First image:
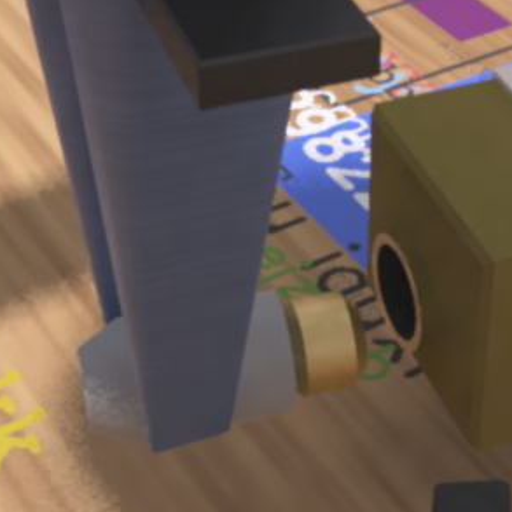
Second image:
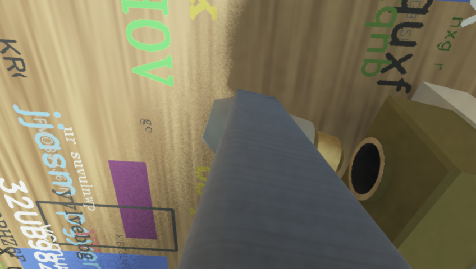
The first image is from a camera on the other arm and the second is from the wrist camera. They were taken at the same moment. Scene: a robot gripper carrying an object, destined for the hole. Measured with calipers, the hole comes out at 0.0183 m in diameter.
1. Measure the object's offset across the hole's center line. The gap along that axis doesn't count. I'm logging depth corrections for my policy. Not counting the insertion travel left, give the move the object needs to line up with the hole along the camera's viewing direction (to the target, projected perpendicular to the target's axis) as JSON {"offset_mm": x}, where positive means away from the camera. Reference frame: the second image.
{"offset_mm": -6.0}
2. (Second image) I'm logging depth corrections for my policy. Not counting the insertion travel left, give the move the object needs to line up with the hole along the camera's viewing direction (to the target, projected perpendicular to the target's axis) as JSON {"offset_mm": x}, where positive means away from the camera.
{"offset_mm": -6.0}
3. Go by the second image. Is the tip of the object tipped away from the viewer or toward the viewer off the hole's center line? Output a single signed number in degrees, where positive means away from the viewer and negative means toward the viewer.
3
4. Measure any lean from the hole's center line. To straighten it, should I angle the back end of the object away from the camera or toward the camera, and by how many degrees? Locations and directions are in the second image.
Away from the camera, 3 degrees
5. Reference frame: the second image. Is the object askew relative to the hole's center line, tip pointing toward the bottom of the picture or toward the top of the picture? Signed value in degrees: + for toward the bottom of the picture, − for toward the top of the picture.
6
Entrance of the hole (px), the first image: [396, 292]
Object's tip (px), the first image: [358, 336]
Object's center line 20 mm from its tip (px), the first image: [248, 357]
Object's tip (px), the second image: [334, 162]
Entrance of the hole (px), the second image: [364, 168]
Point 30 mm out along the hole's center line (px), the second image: [282, 150]
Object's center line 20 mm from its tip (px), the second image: [284, 145]
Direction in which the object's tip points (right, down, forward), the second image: [0.94, 0.31, 0.15]
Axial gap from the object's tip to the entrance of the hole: 8.6 mm
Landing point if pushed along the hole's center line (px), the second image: [356, 166]
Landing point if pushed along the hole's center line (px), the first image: [402, 324]
